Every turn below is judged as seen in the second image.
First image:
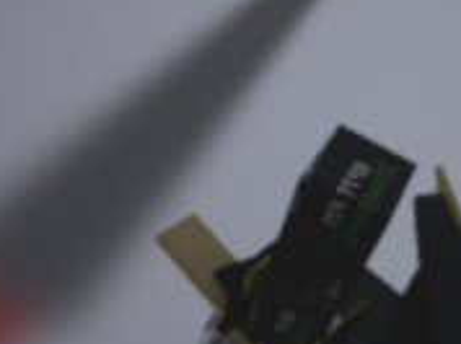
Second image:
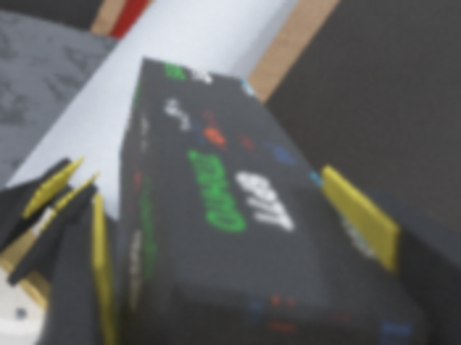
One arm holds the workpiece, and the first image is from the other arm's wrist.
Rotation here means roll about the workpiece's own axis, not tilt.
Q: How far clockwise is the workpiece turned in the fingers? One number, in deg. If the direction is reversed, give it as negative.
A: 19
